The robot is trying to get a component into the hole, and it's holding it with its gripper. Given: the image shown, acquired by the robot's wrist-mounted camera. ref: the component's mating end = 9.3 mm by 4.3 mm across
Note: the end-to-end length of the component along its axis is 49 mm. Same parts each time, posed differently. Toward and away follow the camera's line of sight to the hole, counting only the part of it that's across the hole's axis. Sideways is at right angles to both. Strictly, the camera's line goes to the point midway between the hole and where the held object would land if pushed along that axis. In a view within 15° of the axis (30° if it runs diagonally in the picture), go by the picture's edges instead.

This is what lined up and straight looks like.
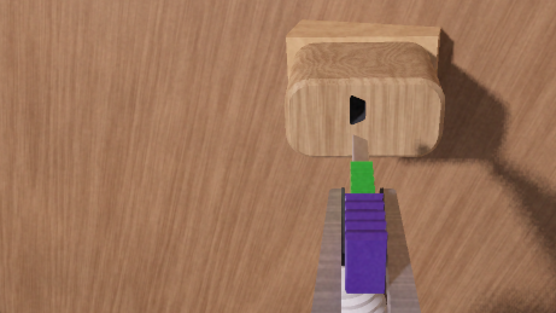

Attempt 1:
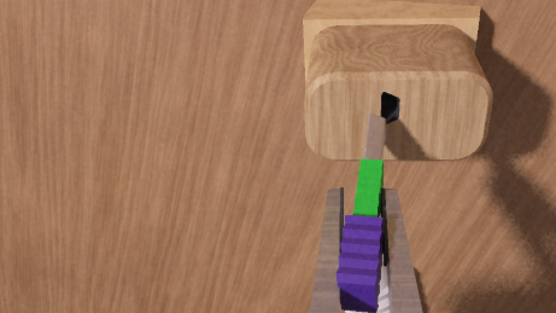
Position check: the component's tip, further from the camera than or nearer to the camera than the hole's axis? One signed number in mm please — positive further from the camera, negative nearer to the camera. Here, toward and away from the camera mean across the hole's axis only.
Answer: 2
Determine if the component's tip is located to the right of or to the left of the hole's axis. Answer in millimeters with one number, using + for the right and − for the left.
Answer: -4
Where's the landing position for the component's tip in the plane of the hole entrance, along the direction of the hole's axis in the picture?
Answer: (376, 117)
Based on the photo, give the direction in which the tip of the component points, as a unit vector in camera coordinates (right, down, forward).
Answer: [0.15, -0.78, 0.61]

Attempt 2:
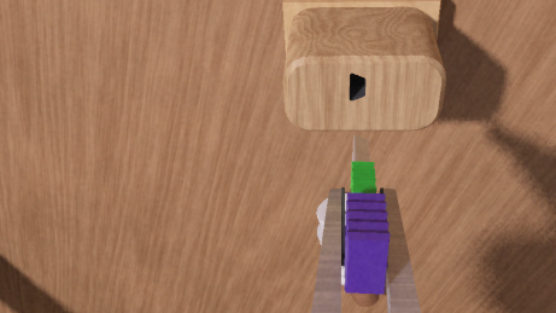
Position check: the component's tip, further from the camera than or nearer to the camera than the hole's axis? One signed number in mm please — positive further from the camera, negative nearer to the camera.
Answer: 3
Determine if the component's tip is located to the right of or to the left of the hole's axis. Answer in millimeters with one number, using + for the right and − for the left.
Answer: 0
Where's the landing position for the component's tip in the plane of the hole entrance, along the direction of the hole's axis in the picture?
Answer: (357, 94)
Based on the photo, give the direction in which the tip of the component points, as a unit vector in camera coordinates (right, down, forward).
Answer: [0.03, -0.50, 0.87]

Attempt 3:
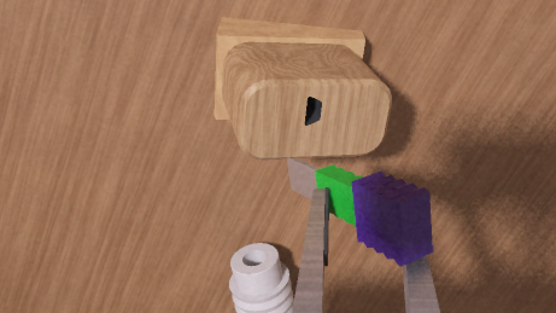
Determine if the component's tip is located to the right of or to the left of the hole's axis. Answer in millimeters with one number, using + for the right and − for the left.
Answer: -13
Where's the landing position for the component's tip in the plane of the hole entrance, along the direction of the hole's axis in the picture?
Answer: (273, 127)
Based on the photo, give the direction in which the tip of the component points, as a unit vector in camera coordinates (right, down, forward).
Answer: [-0.54, -0.22, 0.81]

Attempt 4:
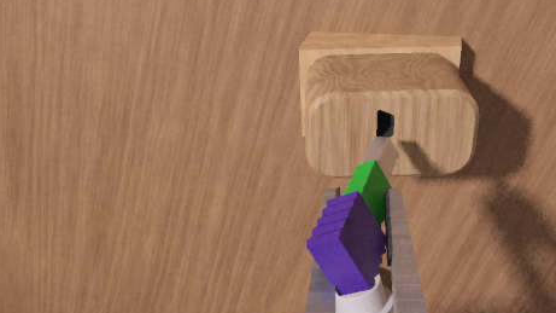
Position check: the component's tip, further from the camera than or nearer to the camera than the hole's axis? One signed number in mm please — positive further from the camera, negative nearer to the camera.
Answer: 1
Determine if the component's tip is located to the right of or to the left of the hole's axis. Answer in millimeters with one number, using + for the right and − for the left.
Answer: -1
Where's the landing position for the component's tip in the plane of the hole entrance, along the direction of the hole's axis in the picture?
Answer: (383, 131)
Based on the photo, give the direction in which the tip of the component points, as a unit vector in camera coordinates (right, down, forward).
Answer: [0.30, -0.51, 0.81]

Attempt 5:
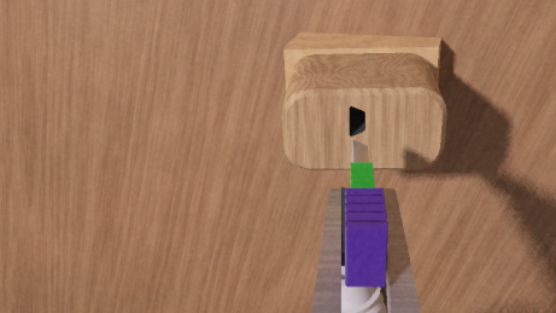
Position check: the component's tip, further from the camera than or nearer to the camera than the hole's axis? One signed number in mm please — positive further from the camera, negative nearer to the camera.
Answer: 1
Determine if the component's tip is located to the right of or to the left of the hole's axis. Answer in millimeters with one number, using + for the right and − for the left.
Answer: 0
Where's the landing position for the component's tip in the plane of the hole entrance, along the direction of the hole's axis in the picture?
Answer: (358, 125)
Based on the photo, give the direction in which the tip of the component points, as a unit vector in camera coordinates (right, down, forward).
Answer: [0.03, -0.42, 0.90]

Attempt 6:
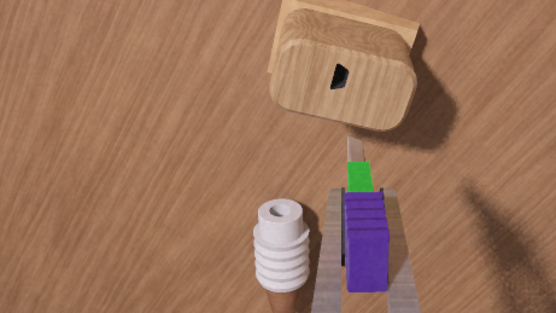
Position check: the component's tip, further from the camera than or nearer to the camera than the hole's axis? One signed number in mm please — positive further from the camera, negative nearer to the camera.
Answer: 1
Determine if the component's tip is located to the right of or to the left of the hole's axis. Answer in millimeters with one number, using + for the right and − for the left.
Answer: 3
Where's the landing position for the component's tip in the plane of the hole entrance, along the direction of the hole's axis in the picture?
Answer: (349, 80)
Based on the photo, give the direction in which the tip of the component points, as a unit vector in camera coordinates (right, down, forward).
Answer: [0.00, -0.48, 0.88]

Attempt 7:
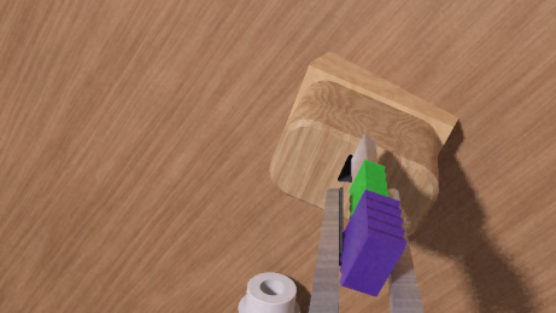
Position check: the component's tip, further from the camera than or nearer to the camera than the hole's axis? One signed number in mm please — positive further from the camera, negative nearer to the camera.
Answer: -13
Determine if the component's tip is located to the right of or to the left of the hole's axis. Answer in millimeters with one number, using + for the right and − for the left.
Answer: 3
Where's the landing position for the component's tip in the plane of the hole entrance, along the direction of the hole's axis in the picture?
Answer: (367, 135)
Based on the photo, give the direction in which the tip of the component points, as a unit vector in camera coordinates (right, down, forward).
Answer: [0.03, -0.50, 0.87]
